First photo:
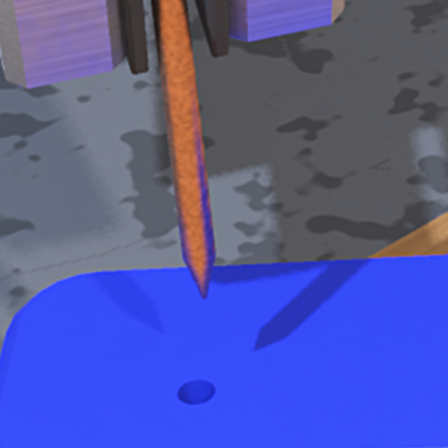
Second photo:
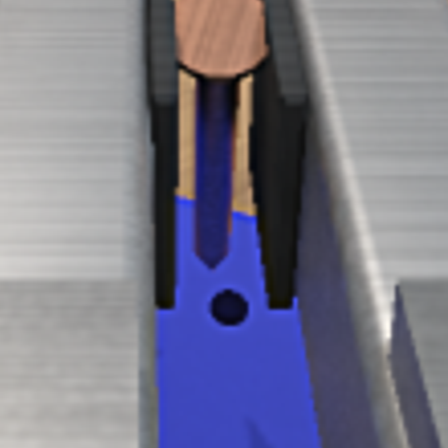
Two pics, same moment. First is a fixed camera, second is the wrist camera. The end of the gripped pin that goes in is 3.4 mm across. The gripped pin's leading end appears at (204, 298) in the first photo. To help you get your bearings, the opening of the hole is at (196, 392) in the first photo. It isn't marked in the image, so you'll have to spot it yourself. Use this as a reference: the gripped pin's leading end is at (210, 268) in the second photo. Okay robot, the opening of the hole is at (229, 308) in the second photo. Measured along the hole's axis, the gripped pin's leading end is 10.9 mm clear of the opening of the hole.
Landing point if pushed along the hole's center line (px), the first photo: (216, 381)
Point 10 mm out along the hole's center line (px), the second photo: (234, 263)
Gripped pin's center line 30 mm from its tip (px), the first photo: (172, 33)
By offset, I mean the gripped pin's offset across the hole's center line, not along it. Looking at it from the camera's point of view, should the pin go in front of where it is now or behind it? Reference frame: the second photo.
behind
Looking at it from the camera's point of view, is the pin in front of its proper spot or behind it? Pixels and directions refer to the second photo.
front
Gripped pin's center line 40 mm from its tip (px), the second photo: (218, 52)
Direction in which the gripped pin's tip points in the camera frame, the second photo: [0.04, 0.58, 0.81]
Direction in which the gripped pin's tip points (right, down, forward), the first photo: [0.09, 0.87, 0.49]
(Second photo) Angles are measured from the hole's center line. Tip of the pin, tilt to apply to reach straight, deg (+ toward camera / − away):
5°
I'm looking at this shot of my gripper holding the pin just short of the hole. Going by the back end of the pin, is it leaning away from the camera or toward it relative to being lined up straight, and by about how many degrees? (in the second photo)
Toward the camera, 5°
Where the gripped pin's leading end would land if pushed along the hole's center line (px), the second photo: (206, 317)
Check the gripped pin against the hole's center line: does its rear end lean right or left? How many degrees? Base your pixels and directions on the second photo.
Left, 1°
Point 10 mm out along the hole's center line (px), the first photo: (184, 316)
